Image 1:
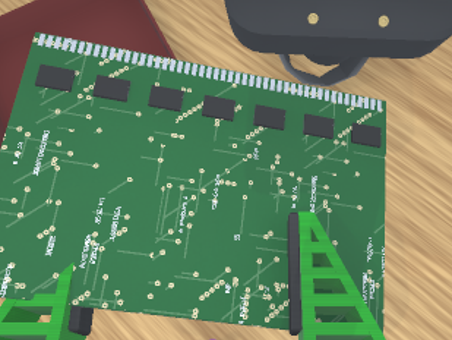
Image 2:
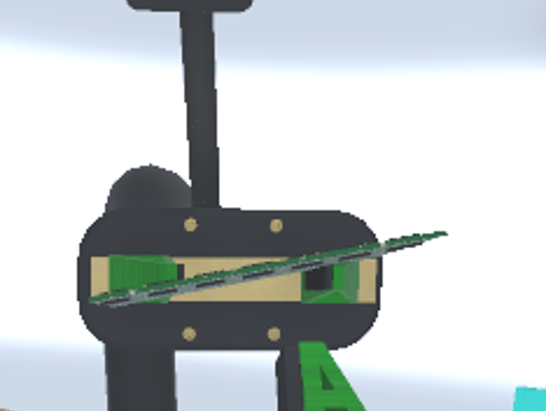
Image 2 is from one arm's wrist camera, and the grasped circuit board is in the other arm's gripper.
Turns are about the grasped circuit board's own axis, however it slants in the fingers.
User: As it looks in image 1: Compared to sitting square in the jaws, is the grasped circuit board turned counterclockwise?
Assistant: No

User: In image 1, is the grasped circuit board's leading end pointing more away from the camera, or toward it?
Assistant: Away

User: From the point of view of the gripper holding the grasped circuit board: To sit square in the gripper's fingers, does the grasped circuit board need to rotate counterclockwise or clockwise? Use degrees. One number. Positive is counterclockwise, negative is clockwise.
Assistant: 11

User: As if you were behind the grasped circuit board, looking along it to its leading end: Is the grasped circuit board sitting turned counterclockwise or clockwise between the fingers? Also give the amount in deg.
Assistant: Clockwise, 11°
